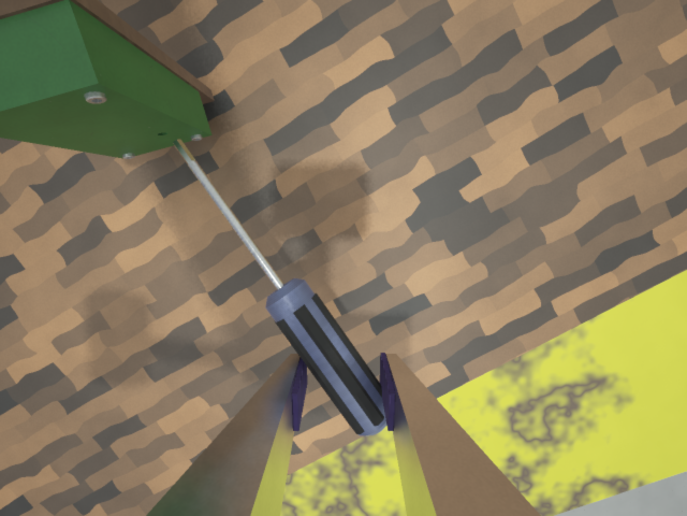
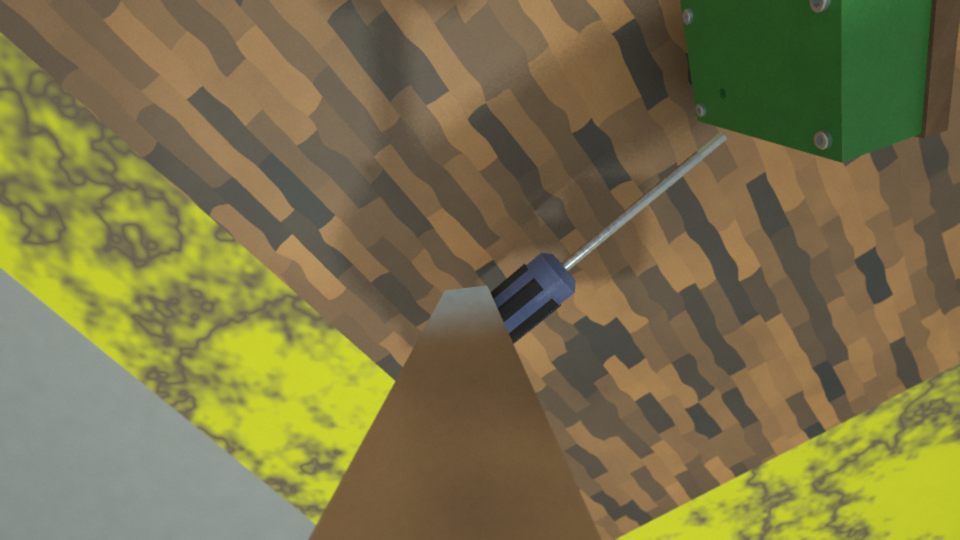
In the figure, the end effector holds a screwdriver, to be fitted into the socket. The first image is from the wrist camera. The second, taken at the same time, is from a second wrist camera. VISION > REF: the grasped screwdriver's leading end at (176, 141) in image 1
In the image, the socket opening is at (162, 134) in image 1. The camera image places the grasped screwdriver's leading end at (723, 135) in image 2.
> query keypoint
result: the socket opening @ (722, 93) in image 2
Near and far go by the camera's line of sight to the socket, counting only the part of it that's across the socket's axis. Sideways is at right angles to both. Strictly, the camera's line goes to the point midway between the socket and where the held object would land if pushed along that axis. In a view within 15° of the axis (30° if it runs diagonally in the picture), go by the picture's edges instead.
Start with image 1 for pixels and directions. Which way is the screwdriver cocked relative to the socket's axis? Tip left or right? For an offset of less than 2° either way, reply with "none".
left
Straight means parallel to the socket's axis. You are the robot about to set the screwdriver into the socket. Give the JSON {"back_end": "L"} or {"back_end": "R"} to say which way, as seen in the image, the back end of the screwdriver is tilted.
{"back_end": "R"}
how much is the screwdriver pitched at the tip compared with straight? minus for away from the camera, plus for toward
-12°
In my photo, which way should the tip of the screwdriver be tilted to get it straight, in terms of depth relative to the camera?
Toward the camera
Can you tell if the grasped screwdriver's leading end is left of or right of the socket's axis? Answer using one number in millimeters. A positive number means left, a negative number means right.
-4
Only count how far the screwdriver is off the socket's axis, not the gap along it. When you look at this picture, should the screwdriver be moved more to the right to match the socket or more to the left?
left
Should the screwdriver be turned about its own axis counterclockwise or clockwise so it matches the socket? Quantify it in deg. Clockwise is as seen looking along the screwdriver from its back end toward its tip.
Unclear from this view: somewhere between 20° clockwise and 10° counterclockwise. A closer look or another angle would help.
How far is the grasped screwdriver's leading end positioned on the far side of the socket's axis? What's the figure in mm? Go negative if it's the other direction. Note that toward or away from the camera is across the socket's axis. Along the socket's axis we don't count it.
-15
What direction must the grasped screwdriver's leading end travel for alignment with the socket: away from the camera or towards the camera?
away
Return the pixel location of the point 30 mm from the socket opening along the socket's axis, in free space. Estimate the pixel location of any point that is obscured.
(185, 203)
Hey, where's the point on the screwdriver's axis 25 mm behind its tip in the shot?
(215, 195)
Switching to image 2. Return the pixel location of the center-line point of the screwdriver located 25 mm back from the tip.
(663, 185)
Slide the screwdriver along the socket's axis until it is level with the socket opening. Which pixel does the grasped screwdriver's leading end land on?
(746, 126)
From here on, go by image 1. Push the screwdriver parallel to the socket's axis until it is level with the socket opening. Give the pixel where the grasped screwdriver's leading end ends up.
(170, 121)
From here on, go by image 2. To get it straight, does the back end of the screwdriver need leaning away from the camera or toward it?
Toward the camera
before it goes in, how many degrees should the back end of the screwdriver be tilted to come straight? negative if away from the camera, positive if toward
+3°
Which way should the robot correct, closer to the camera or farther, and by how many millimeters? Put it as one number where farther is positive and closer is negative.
+8 mm
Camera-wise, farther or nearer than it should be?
Nearer
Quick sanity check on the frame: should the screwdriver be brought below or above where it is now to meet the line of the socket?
Above
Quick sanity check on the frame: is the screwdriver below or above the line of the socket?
Below
